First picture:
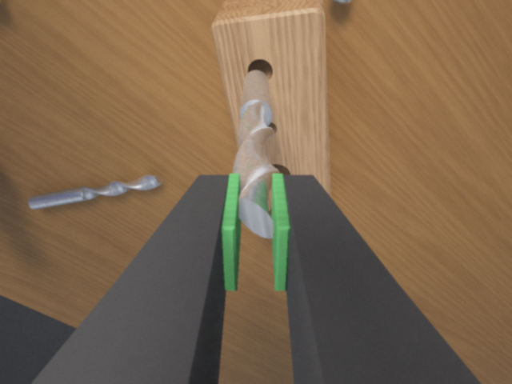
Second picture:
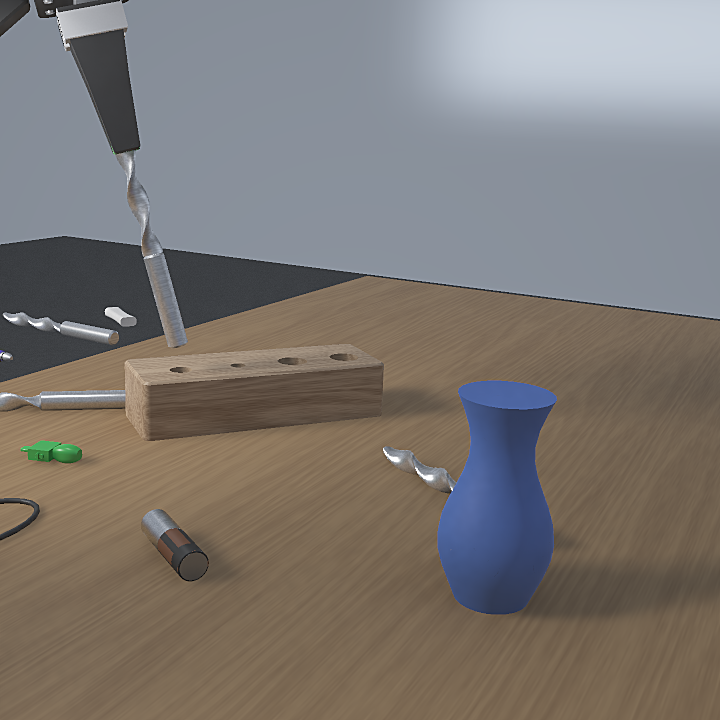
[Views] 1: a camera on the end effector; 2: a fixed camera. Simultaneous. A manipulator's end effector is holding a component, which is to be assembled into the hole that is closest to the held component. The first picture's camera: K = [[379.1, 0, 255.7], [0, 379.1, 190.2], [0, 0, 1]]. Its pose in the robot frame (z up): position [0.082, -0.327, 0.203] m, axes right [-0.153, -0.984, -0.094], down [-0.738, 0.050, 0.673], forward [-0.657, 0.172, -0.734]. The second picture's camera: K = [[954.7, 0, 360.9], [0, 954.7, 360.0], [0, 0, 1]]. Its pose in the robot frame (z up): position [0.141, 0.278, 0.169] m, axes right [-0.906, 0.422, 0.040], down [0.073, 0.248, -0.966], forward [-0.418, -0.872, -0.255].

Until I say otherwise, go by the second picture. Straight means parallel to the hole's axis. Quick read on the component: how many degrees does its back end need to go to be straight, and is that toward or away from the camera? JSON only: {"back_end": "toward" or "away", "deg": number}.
{"back_end": "toward", "deg": 4}
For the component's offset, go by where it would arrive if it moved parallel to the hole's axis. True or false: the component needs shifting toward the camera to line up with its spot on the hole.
False
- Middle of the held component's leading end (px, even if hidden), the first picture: (256, 82)
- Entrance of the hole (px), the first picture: (260, 71)
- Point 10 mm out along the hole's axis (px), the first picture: (258, 79)
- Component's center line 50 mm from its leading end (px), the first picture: (256, 109)
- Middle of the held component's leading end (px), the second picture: (178, 345)
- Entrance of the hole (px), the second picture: (180, 369)
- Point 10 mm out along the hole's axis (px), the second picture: (180, 354)
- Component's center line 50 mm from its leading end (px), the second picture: (157, 268)
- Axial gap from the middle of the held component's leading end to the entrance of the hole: 15.8 mm
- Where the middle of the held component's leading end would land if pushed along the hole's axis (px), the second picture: (178, 370)
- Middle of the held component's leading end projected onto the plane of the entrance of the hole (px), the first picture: (258, 68)
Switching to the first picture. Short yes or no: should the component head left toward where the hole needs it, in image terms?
No
